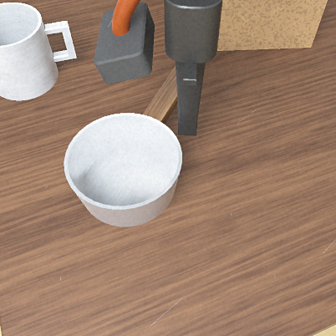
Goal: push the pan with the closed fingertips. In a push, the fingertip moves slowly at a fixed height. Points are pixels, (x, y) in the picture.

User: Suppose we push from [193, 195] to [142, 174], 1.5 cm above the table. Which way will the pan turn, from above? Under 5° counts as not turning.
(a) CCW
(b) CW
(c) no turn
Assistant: c
